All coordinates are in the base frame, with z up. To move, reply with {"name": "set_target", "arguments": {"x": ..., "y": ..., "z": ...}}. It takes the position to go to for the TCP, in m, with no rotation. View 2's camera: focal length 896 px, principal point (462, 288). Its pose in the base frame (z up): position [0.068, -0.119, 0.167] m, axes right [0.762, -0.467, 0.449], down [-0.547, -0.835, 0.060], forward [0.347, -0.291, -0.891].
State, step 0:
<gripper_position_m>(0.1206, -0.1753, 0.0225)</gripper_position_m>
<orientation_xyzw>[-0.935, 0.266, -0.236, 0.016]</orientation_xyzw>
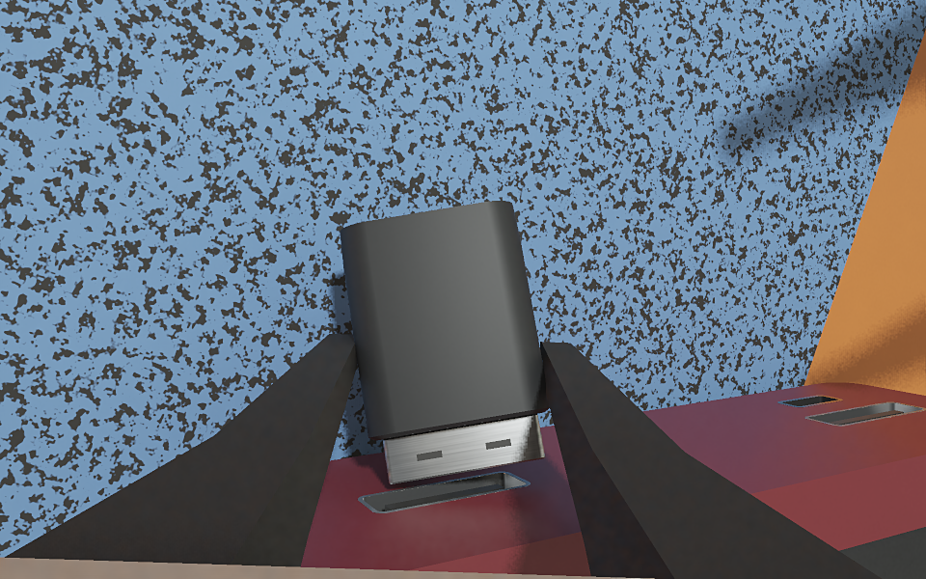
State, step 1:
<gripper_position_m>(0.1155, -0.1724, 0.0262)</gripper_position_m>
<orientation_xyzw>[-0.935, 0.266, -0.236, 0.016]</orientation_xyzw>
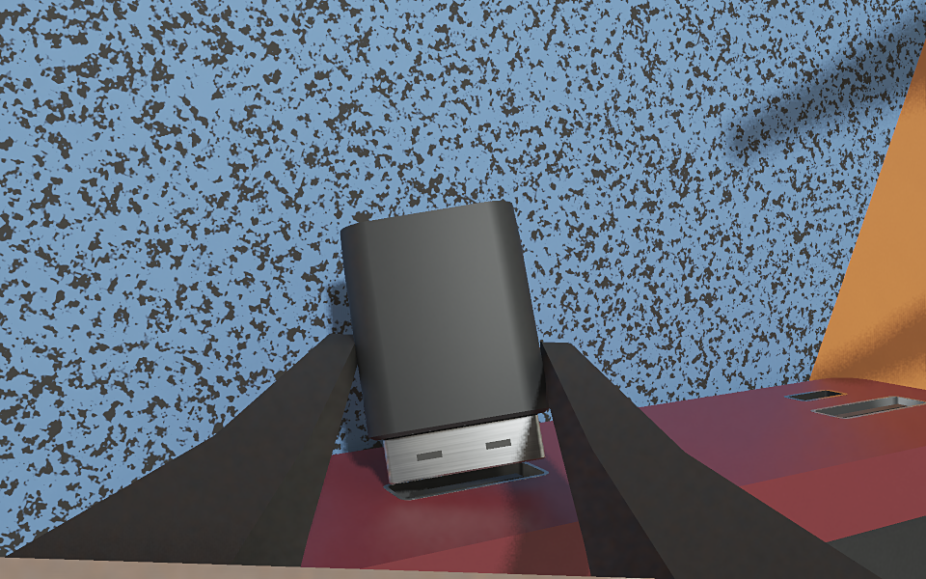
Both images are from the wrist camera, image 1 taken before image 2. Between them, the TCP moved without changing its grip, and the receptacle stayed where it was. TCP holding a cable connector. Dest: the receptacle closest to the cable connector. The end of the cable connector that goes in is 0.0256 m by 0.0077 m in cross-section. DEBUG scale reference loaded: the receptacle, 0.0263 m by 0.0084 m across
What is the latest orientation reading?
[-0.935, 0.266, -0.236, 0.016]
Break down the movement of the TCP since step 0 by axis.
(-0.0051, 0.0029, 0.0037)
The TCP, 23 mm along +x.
{"name": "set_target", "arguments": {"x": 0.1385, "y": -0.1724, "z": 0.0262}}
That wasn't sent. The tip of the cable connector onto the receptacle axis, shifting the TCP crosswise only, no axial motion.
{"name": "set_target", "arguments": {"x": 0.1168, "y": -0.1731, "z": 0.0230}}
